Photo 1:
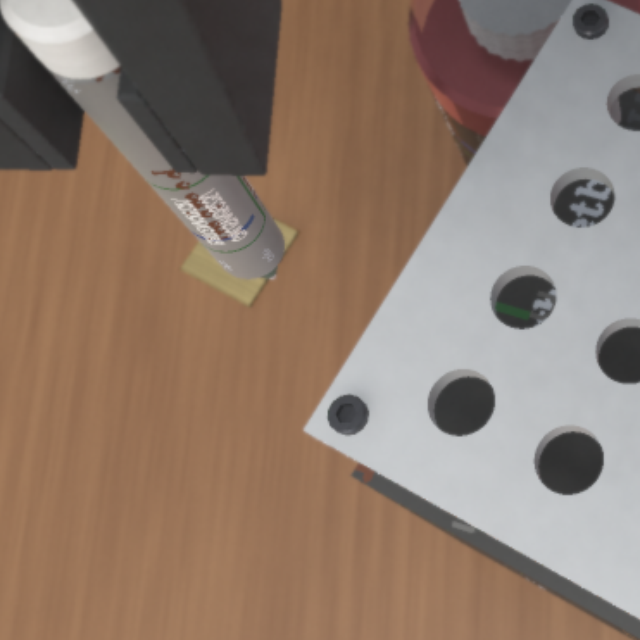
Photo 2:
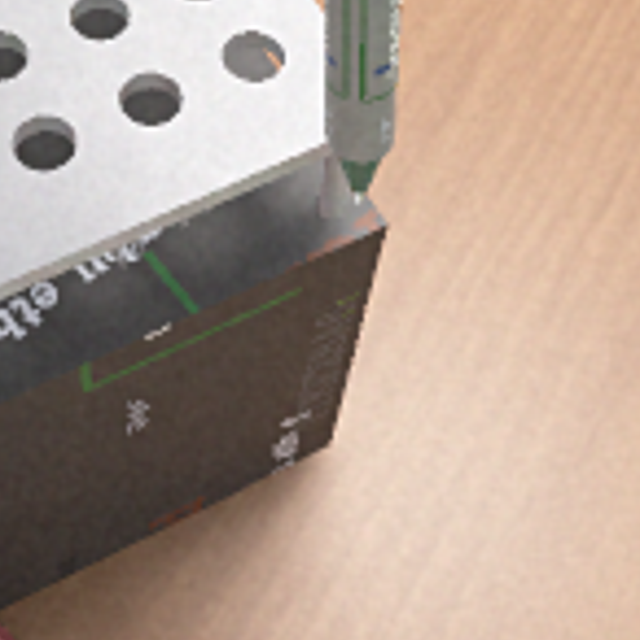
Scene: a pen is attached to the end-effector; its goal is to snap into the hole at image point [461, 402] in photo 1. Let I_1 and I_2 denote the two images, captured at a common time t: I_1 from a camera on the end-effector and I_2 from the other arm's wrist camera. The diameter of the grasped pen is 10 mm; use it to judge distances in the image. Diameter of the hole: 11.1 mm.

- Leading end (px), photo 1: [272, 276]
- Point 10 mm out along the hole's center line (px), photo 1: [448, 387]
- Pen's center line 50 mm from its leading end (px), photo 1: [185, 161]
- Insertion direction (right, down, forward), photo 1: [0.07, 0.33, 0.94]
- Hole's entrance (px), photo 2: [253, 56]
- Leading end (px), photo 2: [358, 201]
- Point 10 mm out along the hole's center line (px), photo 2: [256, 21]
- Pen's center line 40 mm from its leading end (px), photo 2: [362, 19]
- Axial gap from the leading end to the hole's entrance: 8.0 mm
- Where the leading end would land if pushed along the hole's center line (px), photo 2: [353, 226]
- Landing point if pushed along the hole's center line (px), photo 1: [289, 292]
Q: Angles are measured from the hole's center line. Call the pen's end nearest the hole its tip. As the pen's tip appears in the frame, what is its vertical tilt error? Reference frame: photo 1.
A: Tip tilted up
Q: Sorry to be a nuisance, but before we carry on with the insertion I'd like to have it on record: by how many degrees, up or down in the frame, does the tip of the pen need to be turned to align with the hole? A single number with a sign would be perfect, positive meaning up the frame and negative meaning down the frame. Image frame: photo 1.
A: -3°
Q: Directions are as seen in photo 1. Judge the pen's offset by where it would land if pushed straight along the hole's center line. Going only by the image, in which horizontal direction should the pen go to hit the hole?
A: Rightward
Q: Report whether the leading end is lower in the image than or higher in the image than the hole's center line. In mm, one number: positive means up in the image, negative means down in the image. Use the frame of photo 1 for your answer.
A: 19.4
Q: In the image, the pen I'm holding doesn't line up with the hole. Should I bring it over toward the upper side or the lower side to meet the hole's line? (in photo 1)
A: lower
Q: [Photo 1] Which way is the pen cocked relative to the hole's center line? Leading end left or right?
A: Left
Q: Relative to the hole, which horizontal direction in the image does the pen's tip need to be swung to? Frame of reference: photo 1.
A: Right
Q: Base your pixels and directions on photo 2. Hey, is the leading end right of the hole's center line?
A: Yes
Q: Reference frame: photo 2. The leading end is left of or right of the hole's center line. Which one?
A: Right
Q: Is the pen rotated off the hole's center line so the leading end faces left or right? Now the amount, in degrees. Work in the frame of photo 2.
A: Right, 6°
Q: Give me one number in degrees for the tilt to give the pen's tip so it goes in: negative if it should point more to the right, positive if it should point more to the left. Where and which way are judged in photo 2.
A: +6°
